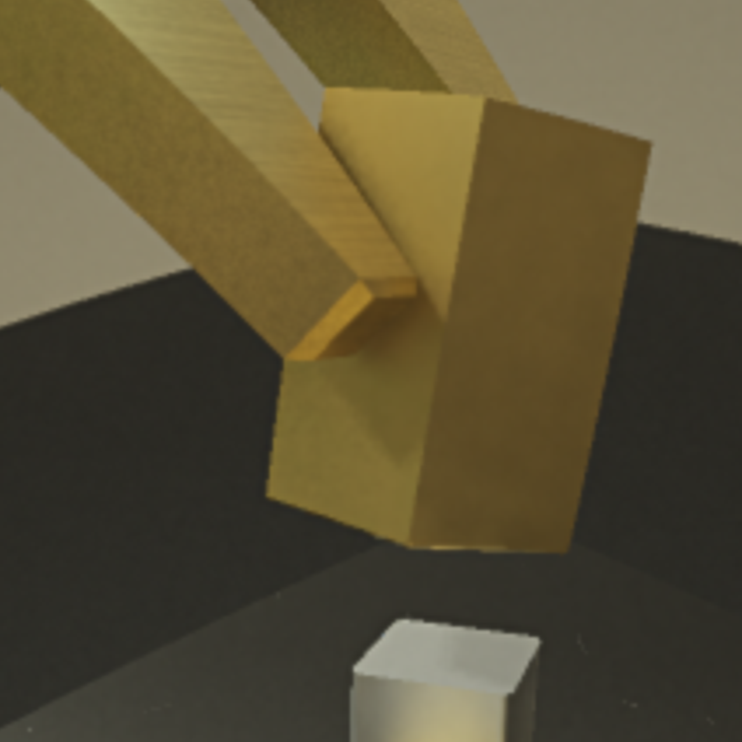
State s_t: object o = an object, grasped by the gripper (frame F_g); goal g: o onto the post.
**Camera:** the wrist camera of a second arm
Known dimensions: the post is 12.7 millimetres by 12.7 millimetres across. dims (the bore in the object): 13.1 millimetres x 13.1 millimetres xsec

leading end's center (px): [423, 505]
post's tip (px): [450, 654]
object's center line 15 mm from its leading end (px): [457, 315]
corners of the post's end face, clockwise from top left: [398, 619], [542, 637], [511, 695], [349, 672]
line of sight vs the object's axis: 76.2°
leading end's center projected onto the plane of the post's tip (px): [419, 649]
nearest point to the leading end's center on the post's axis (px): [456, 509]
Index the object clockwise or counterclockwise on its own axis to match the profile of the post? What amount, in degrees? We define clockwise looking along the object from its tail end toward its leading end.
19.3° counterclockwise
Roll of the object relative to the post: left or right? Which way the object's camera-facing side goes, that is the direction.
left
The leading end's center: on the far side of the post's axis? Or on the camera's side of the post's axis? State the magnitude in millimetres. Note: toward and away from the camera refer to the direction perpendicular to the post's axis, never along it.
0.7 mm to the far side
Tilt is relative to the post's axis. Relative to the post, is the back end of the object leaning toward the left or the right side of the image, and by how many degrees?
Toward the right side, 7.9 degrees
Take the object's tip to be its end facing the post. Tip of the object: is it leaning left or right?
Left.
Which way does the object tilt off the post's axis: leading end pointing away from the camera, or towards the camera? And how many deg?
0.4° towards
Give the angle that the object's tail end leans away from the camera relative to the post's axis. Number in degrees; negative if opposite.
+0.4
